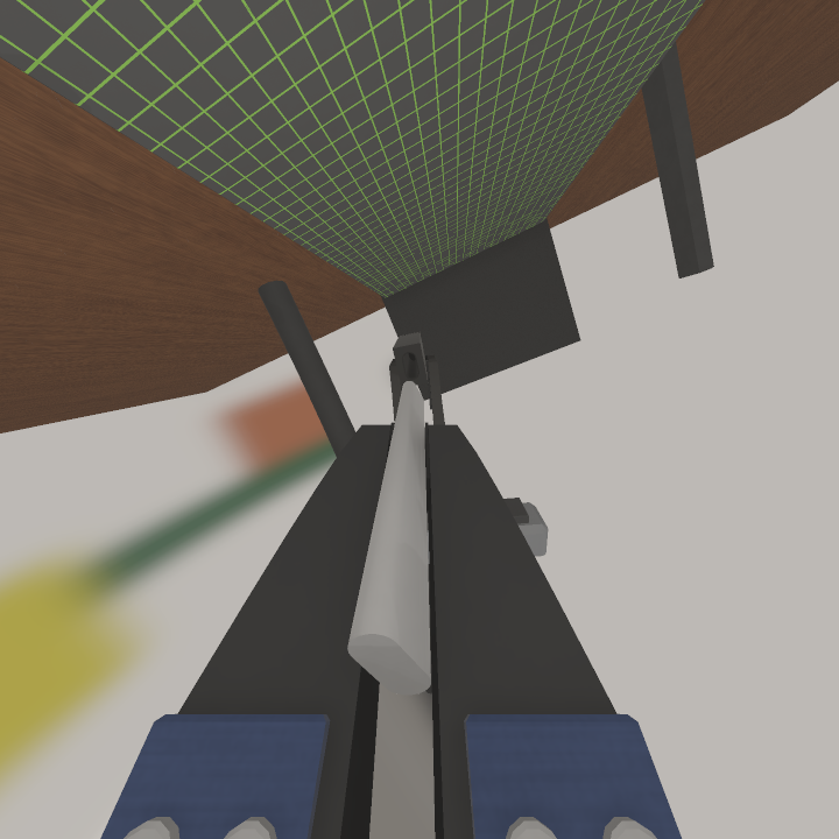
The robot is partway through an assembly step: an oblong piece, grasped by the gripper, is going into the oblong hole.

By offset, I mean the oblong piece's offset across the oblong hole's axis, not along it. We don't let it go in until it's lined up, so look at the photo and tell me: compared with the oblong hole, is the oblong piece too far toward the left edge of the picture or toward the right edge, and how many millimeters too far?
Toward the right edge, 1.7 mm
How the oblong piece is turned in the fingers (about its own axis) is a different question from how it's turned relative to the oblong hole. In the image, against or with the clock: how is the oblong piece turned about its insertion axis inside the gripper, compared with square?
against the clock
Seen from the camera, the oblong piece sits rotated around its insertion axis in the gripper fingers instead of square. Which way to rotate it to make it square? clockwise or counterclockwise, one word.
clockwise
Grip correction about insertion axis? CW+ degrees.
+28.9°
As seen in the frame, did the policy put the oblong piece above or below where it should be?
Below
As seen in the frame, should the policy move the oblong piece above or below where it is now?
Above
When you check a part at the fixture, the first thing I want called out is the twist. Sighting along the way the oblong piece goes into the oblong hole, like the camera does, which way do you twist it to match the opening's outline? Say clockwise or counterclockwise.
clockwise
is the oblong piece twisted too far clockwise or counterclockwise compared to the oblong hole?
counterclockwise
